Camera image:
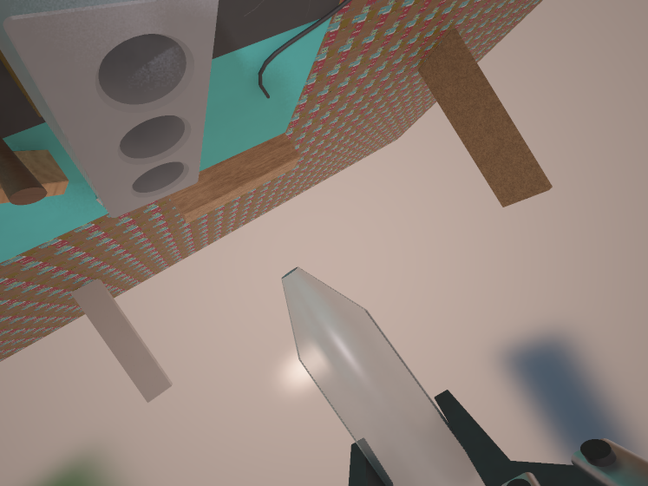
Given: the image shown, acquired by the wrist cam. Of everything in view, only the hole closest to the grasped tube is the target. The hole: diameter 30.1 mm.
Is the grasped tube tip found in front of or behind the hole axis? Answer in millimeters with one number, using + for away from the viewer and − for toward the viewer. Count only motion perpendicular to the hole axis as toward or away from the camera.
-6.5
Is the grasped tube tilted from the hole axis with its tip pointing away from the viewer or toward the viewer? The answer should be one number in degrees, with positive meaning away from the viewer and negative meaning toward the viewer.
7.1
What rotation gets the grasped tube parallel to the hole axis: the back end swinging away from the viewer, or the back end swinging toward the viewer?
Away
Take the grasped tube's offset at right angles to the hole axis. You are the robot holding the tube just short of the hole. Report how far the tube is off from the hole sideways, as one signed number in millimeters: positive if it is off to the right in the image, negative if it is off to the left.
+3.2 mm
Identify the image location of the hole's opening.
(149, 77)
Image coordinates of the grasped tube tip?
(289, 272)
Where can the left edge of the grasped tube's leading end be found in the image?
(281, 278)
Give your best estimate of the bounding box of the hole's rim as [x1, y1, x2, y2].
[102, 39, 189, 109]
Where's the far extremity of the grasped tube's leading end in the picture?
(290, 273)
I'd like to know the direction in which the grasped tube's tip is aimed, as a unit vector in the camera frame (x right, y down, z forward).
[-0.58, -0.81, 0.08]
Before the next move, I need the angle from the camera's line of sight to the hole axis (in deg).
54.0°
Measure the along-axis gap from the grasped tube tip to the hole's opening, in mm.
82.4 mm
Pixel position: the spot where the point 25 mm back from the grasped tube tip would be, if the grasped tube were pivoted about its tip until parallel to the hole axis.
(330, 334)
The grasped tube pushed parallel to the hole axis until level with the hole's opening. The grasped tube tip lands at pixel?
(149, 60)
